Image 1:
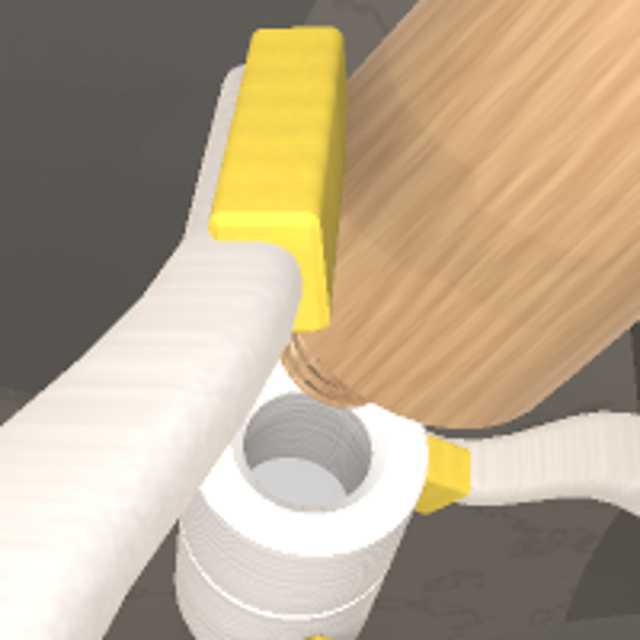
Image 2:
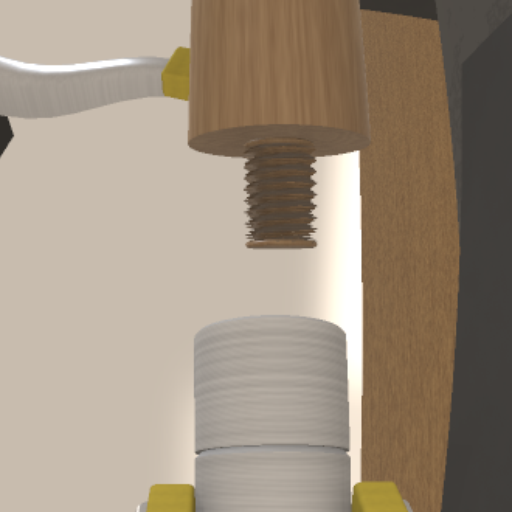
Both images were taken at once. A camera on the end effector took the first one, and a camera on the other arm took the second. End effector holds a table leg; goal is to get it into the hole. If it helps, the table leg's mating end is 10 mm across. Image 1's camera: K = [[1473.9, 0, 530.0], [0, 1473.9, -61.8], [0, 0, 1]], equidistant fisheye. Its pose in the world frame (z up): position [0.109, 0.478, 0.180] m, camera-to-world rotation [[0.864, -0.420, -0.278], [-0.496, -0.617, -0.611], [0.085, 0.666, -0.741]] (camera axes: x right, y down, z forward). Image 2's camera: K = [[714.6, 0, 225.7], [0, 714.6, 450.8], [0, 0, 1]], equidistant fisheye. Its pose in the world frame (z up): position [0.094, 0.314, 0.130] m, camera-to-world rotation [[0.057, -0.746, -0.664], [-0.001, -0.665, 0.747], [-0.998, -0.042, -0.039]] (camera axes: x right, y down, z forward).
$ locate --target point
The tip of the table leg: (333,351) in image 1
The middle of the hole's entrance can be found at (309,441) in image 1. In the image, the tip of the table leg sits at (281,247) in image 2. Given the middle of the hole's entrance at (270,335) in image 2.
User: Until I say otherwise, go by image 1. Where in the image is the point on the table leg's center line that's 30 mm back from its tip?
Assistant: (550,142)

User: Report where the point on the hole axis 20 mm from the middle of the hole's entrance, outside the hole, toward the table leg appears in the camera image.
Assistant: (341,318)

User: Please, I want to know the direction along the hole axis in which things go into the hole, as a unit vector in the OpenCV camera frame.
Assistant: [-0.23, 0.70, 0.67]

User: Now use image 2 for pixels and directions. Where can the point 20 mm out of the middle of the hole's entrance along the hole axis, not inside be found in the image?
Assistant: (266,196)

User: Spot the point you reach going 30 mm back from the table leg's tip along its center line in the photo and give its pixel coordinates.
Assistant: (276,36)

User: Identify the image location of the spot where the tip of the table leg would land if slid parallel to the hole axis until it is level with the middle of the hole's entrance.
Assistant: (283,334)

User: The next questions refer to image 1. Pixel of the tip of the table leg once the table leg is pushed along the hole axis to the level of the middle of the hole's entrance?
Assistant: (314,423)

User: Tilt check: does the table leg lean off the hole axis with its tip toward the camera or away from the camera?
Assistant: toward

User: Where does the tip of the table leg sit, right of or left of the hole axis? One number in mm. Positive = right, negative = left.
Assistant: 0.0

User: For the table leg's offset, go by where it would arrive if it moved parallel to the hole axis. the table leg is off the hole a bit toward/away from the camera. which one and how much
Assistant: away, 1.8 mm

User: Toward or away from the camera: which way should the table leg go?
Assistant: Toward the camera

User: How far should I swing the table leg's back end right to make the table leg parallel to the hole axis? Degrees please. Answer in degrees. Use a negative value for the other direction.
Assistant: -19

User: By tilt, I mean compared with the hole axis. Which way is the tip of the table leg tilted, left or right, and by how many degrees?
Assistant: Left, 19 degrees

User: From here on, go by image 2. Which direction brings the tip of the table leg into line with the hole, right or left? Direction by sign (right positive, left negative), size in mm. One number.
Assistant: -1.8

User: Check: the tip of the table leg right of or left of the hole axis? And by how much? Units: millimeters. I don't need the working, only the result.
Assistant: right, 1.8 mm
